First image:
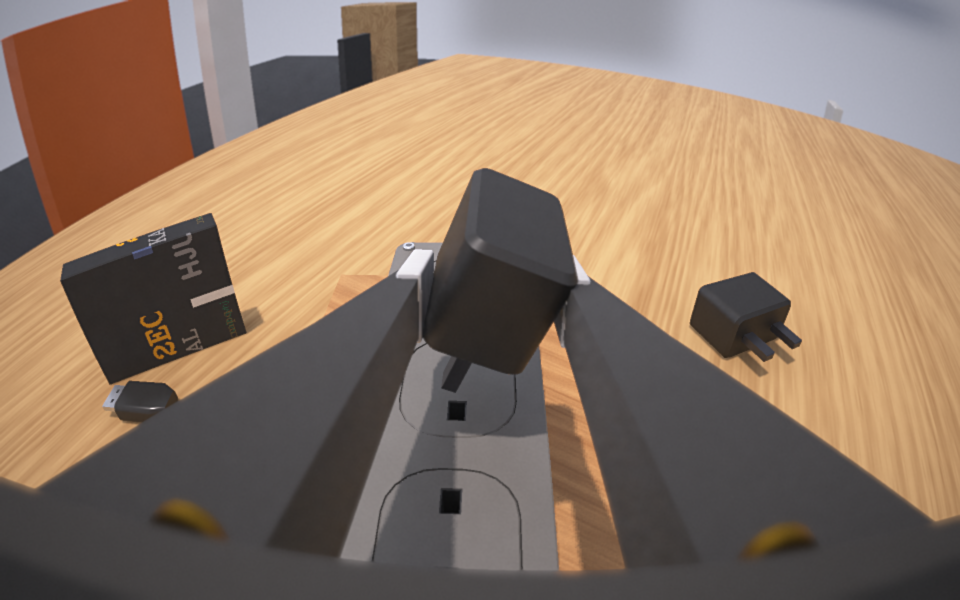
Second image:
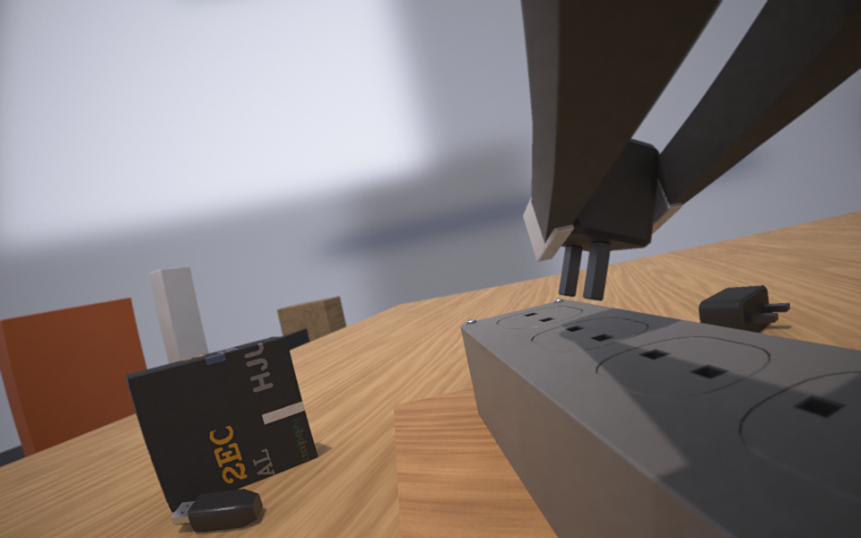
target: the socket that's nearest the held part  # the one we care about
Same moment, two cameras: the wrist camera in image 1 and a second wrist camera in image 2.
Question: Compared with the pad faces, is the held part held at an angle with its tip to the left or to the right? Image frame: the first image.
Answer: Left

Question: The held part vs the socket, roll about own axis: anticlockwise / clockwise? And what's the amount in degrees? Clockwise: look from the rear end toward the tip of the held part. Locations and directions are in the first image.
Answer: 1 degree clockwise

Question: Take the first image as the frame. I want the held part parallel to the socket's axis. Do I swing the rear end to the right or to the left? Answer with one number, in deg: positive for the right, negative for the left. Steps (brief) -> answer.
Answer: Tip at (451, 356)
30 mm back along its center line: (494, 271)
If it were straight, that would be at (449, 263)
The difference has a component of 44.8 px to the right
At about 4.08 px/mm, that's 44.8 / 4.08 = 11.0 mm
Its rear end leans asin(11.0 / 30) = 22° that way, so its tip points to the left
=> -22

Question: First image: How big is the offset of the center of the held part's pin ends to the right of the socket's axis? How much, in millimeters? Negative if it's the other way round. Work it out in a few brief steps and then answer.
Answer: Tip at (451, 356), socket at (458, 383)
Gap along the axis ≈ 12.0 mm
Pushed straight in, it lands at (452, 386)
Its miss has a component of 6.1 px to the left
Scale that way ≈ 3.41 px/mm
Offset = 6.1 / 3.41 = 1.8 mm
=> -1.8

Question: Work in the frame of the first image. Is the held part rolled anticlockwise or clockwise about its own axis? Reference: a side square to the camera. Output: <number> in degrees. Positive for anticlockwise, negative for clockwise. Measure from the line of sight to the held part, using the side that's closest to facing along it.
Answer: 13

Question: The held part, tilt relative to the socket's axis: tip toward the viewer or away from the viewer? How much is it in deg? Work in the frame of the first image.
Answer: 1 degree away

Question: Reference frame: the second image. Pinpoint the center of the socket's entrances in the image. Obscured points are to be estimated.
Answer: (587, 332)

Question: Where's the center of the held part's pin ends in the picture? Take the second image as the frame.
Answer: (578, 297)

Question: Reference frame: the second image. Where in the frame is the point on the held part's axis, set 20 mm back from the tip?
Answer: (587, 234)

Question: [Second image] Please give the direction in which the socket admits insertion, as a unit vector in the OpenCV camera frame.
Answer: [0.21, 0.98, 0.02]

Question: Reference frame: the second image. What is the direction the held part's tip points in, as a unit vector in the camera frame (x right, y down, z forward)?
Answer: [-0.16, 0.99, -0.01]

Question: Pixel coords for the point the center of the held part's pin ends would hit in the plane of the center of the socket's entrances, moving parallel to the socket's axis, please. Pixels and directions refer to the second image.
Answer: (585, 334)
